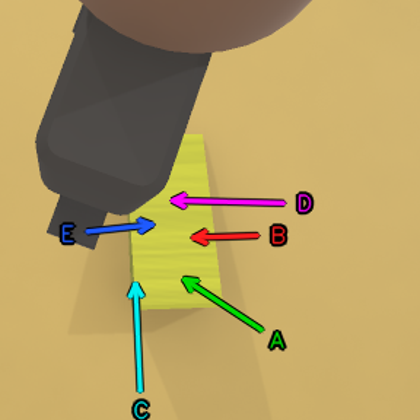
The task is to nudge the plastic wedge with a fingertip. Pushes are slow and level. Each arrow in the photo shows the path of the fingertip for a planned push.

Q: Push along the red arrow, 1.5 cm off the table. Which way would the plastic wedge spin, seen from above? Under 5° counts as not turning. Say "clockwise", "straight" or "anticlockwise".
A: straight
